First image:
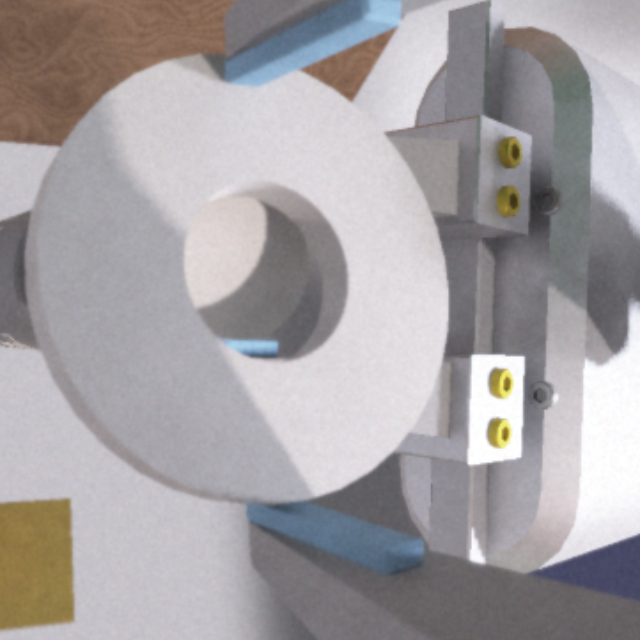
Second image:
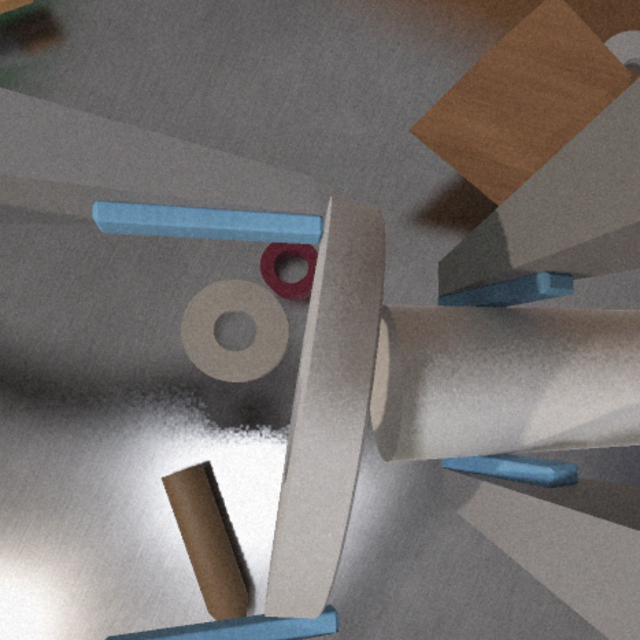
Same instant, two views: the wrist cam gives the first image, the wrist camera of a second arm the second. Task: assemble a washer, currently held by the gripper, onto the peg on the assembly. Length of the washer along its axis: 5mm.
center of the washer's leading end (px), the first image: [247, 281]
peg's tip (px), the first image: [241, 259]
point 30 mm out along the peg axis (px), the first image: [415, 239]
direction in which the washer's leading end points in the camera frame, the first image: [-0.50, 0.17, 0.85]
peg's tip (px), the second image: [383, 383]
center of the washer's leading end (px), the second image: [344, 408]
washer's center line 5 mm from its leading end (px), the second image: [301, 402]
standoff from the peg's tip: 4.5 mm
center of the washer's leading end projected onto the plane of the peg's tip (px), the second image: [381, 406]
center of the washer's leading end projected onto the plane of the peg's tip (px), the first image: [227, 282]

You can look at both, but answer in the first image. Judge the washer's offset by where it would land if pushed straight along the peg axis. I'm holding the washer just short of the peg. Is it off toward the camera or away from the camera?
It's off toward the camera.

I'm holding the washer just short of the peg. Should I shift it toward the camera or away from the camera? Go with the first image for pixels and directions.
I should shift it away from the camera.

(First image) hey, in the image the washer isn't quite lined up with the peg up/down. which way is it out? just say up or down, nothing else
down

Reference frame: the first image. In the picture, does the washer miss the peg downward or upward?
It misses downward in the picture.

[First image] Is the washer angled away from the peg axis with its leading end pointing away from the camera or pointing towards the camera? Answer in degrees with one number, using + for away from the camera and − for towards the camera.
2

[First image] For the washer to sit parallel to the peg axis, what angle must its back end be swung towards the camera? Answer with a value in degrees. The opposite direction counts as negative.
-2

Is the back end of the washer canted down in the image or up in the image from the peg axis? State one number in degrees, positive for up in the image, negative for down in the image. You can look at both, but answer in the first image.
11

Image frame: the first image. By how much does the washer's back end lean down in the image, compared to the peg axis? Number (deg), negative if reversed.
-11

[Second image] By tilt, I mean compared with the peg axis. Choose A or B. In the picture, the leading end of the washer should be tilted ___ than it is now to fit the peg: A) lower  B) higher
B
